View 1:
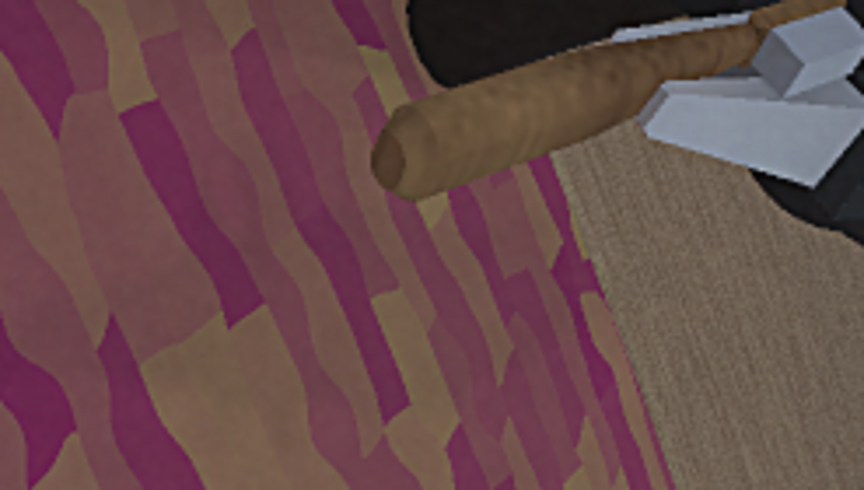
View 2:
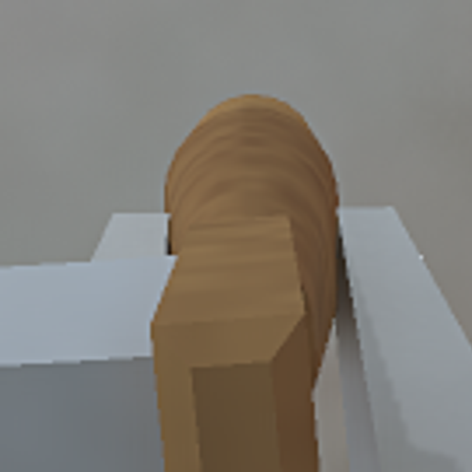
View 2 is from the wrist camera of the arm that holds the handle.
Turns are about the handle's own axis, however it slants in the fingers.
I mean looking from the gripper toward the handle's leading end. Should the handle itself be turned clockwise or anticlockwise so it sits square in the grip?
Clockwise
